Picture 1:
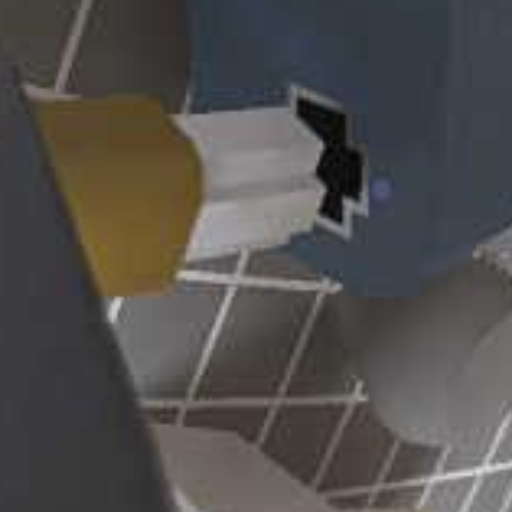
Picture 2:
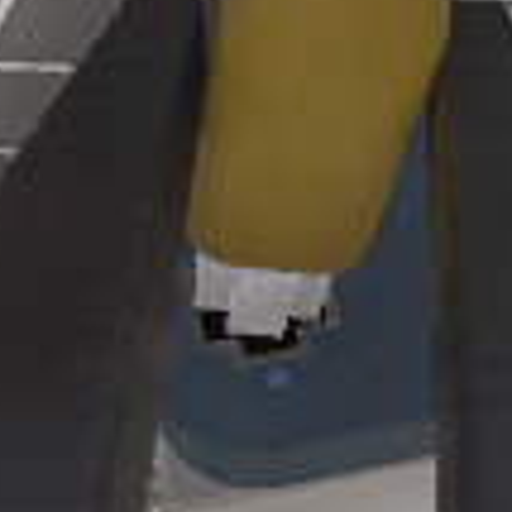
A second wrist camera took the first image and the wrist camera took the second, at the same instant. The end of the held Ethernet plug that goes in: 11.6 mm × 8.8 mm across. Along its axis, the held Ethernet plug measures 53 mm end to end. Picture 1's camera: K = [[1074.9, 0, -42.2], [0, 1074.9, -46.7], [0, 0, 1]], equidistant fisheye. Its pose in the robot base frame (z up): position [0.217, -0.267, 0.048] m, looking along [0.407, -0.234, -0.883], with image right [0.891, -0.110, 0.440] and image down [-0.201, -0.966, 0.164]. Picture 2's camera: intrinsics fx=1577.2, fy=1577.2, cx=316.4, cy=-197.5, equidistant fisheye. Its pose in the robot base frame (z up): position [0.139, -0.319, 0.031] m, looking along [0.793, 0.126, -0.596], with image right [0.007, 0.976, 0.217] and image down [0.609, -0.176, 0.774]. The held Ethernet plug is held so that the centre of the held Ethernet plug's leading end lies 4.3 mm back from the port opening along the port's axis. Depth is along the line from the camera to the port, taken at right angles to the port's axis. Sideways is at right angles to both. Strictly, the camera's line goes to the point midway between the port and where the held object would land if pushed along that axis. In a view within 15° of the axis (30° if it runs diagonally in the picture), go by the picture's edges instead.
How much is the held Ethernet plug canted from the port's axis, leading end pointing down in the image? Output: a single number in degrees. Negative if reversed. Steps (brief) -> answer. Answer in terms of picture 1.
Leading end at (288, 175)
20 mm back along its center line: (106, 198)
If it were straight, that would be at (116, 245)
The difference has a component of 48.0 px up in the image
At about 11.45 px/mm, that's 48.0 / 11.45 = 4.2 mm
Its back end leans asin(4.2 / 20) = 12° that way, so its leading end points down in the image
Final answer: 12

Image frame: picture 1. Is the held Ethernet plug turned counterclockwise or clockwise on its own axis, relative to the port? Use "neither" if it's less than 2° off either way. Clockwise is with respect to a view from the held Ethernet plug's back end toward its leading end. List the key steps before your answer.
Across its leading end, its midline runs from (271, 223) to (306, 124)
Matched to the port, that would run from (279, 230) to (297, 117)
So it's rolled about 14° clockwise
Final answer: Clockwise
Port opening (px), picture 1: (320, 160)
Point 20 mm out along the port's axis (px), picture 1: (157, 228)
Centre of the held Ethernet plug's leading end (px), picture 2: (256, 283)
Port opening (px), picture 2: (259, 298)
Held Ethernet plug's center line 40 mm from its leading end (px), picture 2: (324, 33)
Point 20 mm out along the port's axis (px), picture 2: (250, 220)
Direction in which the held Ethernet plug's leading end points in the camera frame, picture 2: [-0.15, 0.70, 0.69]
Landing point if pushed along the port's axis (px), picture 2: (258, 298)
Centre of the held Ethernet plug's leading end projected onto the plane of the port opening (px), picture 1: (320, 161)
